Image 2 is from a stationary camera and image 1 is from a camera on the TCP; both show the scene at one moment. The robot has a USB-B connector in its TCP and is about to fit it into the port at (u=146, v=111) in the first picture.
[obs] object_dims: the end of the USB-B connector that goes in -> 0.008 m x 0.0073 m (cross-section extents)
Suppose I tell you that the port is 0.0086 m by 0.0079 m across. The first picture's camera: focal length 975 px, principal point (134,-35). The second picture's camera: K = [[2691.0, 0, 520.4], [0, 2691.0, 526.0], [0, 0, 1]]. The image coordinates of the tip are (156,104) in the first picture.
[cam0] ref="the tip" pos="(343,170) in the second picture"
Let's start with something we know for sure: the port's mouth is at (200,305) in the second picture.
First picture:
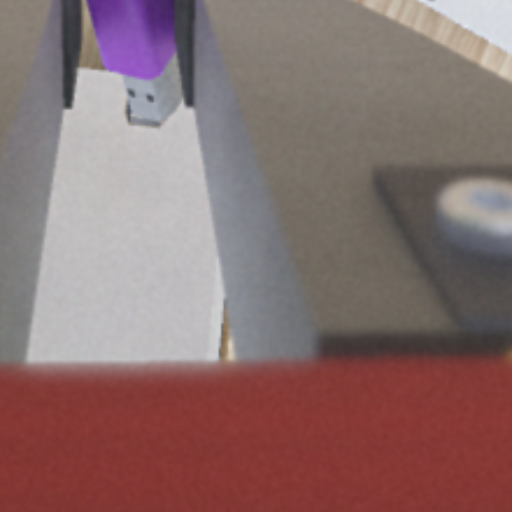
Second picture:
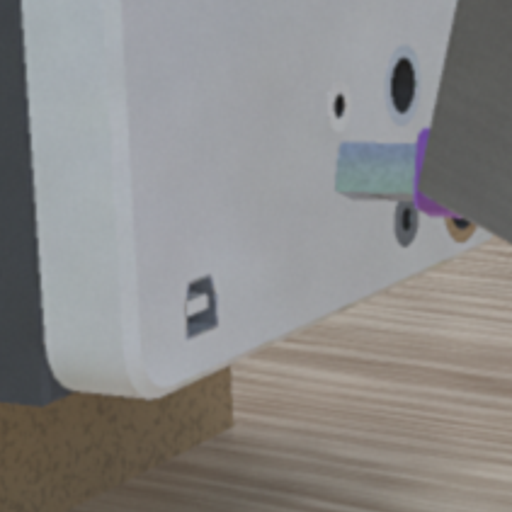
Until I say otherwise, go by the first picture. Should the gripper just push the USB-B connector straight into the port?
Not yet. Tilt the USB-B connector's tail end 10.5° to the right, pivoting on its tip. Twist it 19.4° anticlockwise, as seen from its tail end. Shift the USB-B connector 1.8 mm to the left and 23.9 mm away from the viewer. Then guide it straight in.
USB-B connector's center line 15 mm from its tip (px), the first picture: (141,39)
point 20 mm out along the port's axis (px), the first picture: (147,41)
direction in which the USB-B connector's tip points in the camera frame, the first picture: [0.18, 0.78, 0.60]
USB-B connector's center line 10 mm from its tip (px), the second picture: (410,172)
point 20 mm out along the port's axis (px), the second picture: (316,316)
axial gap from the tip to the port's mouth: 27.9 mm
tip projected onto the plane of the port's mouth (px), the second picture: (176,158)
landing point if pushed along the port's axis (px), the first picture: (154,206)
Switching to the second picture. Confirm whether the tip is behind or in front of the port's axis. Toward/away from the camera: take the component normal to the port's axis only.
in front
